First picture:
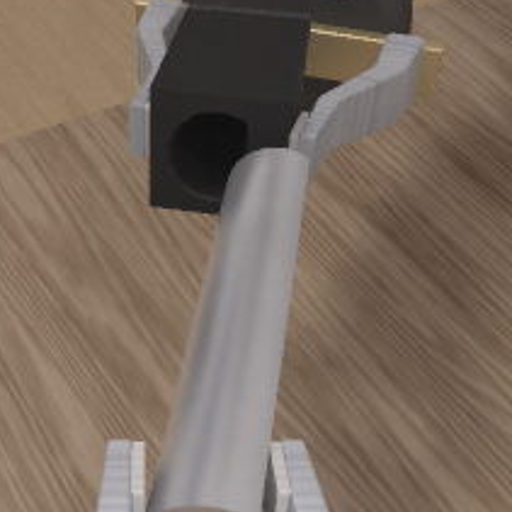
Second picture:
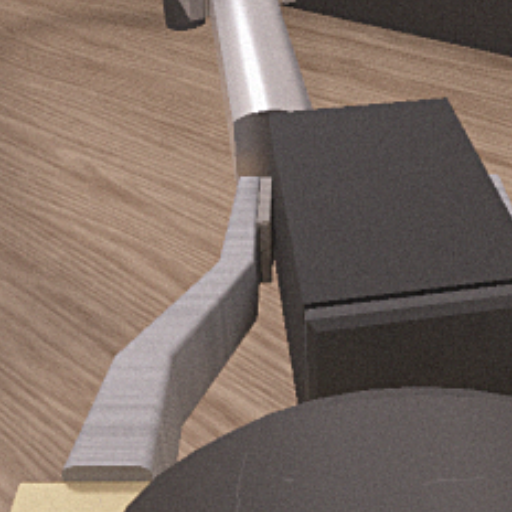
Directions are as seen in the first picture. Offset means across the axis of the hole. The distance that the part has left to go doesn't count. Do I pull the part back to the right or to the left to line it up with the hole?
left
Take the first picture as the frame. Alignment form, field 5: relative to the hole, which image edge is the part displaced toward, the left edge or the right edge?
Right edge
